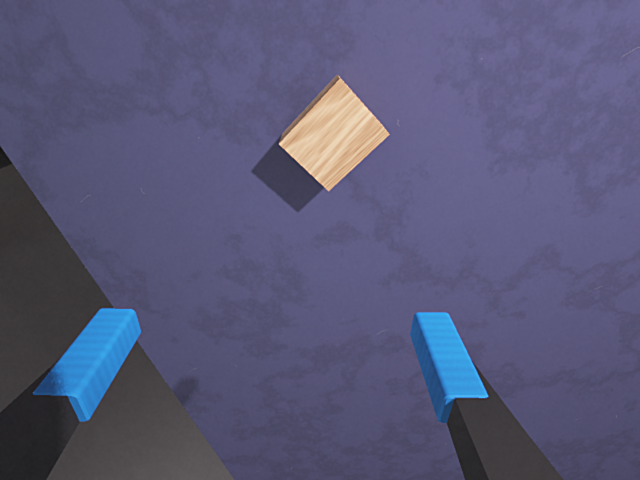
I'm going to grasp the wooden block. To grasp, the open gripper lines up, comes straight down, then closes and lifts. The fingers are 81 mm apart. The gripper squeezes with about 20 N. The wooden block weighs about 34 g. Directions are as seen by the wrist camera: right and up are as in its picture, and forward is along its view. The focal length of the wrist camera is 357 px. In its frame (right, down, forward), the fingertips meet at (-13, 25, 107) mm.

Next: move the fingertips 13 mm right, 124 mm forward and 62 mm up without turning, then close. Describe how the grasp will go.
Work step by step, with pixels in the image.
Open fingertips: (256, 181) and (382, 183)
Their height above the table: 18 mm
Way in: clear.
The fingers overlap it by 9 mm from their tips.
They meet a corner or a slope.
That's too steep for friction to hold.
Answer: It slips out as the fingers close.
